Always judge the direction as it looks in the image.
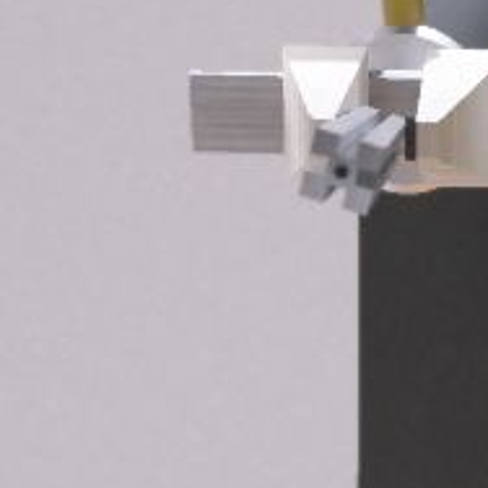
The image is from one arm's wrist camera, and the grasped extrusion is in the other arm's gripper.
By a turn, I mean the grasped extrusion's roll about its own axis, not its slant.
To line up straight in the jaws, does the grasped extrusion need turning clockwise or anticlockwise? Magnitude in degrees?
Anticlockwise, 15.9°

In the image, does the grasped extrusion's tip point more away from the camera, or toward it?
Toward

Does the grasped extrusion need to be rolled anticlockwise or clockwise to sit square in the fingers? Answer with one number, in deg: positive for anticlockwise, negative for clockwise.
15.9
